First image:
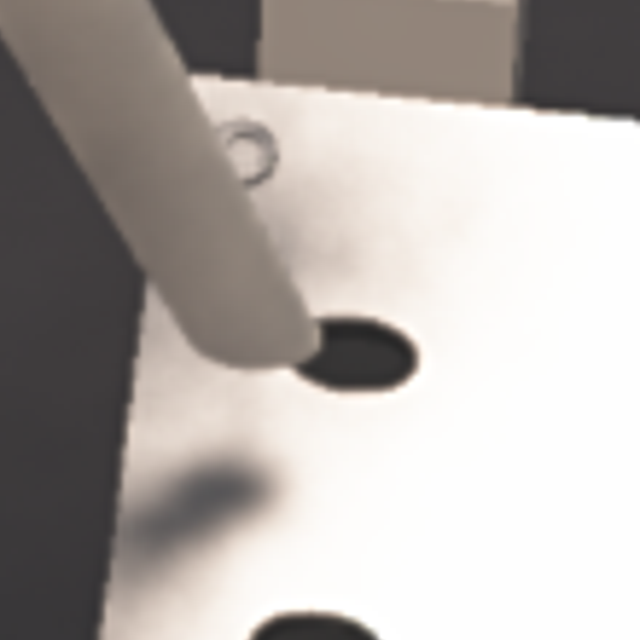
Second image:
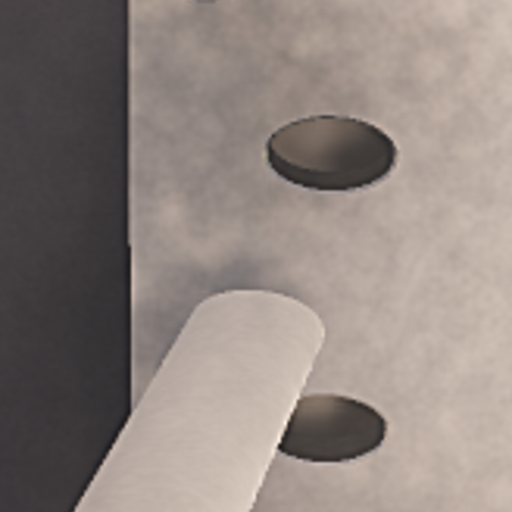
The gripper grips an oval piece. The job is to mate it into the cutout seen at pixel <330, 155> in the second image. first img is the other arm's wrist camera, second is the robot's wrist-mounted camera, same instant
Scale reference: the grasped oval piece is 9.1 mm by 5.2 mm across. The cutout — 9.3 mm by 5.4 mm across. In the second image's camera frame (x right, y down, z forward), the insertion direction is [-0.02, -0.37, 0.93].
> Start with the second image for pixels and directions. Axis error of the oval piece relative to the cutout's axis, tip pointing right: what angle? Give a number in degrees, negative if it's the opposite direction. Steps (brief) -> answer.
Tip at [258, 325]
30 mm back along its center line: [180, 478]
If it were straight, that would be at [246, 495]
The difference has a component of 66.6 px left
At about 17.58 px/mm, that's 66.6 / 17.58 = 3.8 mm
Its rear end leans asin(3.8 / 30) = 7° that way, so its tip points right
Final answer: +7

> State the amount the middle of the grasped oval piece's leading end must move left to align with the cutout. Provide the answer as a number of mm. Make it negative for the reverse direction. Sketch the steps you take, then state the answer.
Tip at [258, 325], cutout at [330, 155]
Gap along the axis ≈ 21.4 mm
Pushed straight in, it lands at [264, 232]
Its miss has a component of 63.1 px left
Scale that way ≈ 13.65 px/mm
Offset = 63.1 / 13.65 = 4.6 mm
Final answer: -4.6

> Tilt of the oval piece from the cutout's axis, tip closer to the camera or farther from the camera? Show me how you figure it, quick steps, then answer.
Tip at [258, 325]
30 mm back along its center line: [180, 478]
If it were straight, that would be at [246, 495]
The difference has a component of 13.3 px closer to the camera
At about 16.27 px/mm, that's 13.3 / 16.27 = 0.8 mm
Its rear end leans asin(0.8 / 30) = 2° that way, so its tip points farther from the camera
Final answer: farther

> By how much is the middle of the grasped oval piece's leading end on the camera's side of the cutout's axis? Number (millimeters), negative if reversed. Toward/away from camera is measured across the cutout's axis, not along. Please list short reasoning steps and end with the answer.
The second image: tip at [258, 325], cutout at [330, 155]
The first image: tip at [253, 336], cutout at [352, 354]
Let g be the gap along the axis, d the offset away from the second image's camera, and s the offset to the right in the second image
s ≈ -4.6 mm
In the second image it looks 11.3 mm out along the axis: 0.27 g + 0.96 d + 0.04 s = 11.3
In the first image it looks 2.1 mm out along the axis: 0.3 g - 0.92 d - 0.27 s = 2.1
Solving: g = 21.2 mm, d = 6.0 mm
Final answer: -6.0
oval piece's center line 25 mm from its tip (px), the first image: [174, 195]
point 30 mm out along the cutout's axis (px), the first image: [330, 215]
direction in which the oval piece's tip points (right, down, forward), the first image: [0.03, 0.24, 0.97]
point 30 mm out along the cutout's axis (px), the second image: [331, 282]
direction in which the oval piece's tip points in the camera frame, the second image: [0.11, -0.33, 0.94]
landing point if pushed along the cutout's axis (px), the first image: [274, 428]
